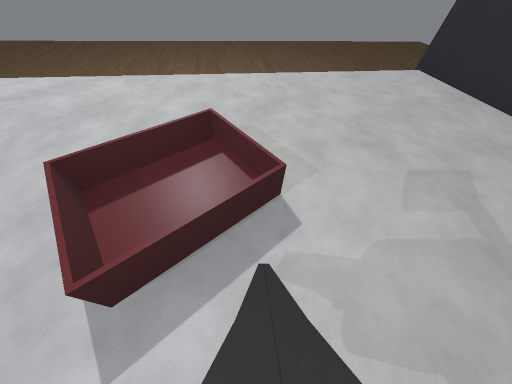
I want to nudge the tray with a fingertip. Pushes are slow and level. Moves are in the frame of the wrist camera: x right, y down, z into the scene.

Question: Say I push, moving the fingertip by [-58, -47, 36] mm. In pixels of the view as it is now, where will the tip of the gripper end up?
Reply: [198, 204]

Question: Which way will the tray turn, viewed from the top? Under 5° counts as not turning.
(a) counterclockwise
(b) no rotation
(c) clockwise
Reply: b

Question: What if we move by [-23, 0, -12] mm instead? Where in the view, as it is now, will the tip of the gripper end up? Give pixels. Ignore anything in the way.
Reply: [228, 280]
